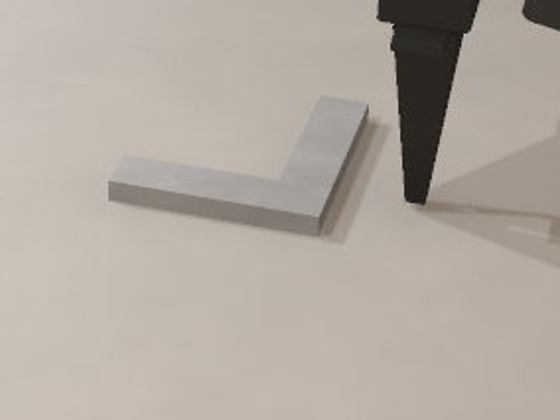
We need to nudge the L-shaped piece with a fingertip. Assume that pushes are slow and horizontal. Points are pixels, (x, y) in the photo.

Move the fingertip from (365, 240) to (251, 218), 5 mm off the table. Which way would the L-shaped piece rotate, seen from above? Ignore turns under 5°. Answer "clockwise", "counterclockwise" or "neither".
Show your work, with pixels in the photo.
In the photo, it goes mostly left.
The center of mass is at (269, 173).
The push's line passes below the center of mass.
Pushing left, below the center of mass, turns it clockwise.
Answer: clockwise
